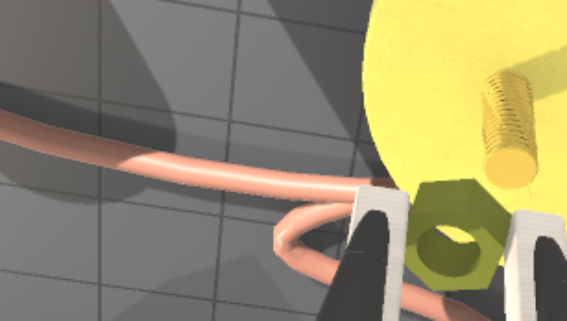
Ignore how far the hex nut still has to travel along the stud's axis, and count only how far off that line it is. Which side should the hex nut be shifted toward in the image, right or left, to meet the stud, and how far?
Right, 9.0 mm

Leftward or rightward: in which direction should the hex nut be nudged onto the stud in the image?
Rightward

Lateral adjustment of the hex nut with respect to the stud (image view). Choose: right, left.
Right

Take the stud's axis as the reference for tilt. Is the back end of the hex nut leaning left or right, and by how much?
Left, 10°
